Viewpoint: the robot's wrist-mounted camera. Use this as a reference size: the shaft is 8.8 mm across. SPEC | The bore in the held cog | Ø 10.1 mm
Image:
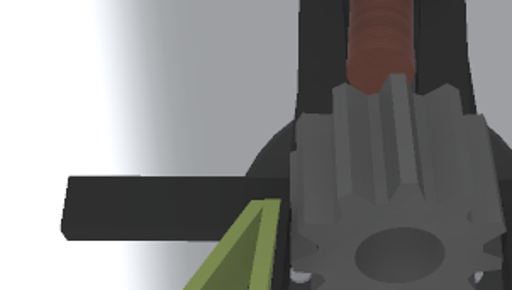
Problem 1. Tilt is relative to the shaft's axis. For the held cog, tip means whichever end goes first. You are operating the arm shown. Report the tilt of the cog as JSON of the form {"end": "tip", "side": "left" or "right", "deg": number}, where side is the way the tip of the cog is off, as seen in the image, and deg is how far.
{"end": "tip", "side": "left", "deg": 4}
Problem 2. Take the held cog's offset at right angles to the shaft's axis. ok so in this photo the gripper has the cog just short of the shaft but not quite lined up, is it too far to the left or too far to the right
too far to the right
